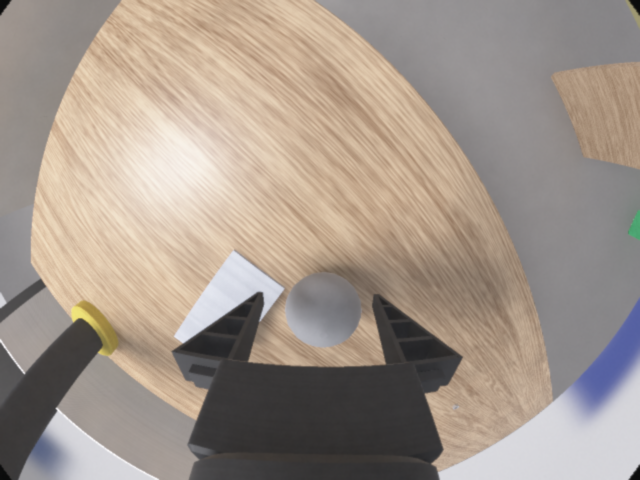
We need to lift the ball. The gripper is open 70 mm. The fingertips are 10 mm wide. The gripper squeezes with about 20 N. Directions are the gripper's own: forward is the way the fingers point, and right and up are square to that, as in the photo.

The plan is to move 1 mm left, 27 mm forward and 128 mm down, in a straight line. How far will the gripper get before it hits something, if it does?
All the way

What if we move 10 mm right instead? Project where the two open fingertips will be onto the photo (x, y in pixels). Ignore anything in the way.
[278, 298] and [386, 299]

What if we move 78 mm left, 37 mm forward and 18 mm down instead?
[190, 284] and [265, 290]

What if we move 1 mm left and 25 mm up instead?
[258, 263] and [375, 266]

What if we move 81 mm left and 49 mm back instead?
[123, 328] and [224, 350]

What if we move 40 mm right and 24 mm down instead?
[324, 328] and [420, 325]

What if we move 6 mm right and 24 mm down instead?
[275, 326] and [375, 327]

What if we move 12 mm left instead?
[246, 296] and [354, 300]
